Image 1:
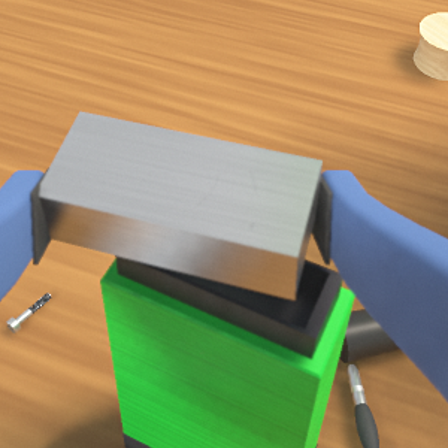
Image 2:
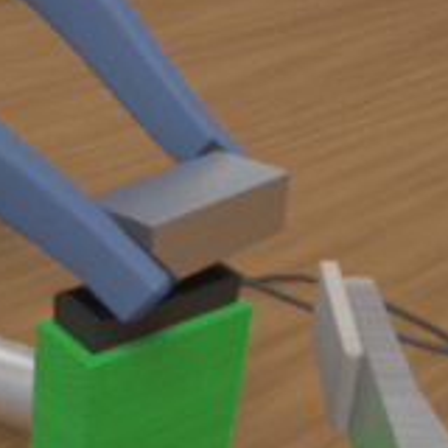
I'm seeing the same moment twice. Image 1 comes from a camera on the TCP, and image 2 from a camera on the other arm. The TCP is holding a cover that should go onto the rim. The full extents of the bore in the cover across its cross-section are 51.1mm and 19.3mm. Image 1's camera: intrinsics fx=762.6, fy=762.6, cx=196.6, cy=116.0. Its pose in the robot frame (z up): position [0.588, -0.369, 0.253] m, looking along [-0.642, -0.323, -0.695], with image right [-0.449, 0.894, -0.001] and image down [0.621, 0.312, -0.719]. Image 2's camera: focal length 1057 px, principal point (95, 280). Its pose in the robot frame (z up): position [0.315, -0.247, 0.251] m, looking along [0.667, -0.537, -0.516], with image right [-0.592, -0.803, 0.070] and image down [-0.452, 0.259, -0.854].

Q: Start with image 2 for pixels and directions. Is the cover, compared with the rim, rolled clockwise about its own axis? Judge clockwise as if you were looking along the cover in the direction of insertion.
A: no
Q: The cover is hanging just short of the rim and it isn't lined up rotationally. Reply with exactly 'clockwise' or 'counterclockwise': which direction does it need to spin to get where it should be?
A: clockwise
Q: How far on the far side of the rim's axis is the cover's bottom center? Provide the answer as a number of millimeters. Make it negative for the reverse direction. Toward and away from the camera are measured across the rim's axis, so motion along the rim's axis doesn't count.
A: 7.5
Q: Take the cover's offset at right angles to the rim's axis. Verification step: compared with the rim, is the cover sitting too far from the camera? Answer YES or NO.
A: YES
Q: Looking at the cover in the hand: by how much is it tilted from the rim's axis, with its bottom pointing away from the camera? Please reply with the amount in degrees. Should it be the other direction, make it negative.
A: -4.9
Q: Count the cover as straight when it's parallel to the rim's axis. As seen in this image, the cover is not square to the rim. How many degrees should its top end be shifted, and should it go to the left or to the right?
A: 3.4 degrees, to the right
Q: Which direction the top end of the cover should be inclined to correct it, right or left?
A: It should be inclined to the right.
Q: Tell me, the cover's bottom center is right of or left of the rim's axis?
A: right
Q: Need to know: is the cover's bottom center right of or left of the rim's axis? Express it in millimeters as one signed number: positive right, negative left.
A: 8.0
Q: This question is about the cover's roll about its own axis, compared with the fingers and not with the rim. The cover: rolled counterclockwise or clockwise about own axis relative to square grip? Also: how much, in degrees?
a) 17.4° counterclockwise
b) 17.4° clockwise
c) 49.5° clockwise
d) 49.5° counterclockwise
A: b
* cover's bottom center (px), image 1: (185, 223)
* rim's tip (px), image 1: (228, 263)
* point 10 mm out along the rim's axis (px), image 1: (229, 236)
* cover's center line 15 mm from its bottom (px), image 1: (180, 185)
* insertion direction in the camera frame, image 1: [0.00, 0.72, 0.70]
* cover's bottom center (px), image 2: (185, 246)
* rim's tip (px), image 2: (150, 283)
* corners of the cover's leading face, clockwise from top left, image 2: (79, 263), (215, 207), (283, 231), (149, 293)
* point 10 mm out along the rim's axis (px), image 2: (154, 251)
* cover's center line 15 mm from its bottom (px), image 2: (188, 194)
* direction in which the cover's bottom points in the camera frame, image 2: [-0.02, 0.90, 0.44]
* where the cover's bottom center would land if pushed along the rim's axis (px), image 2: (182, 273)
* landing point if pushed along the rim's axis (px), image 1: (185, 245)
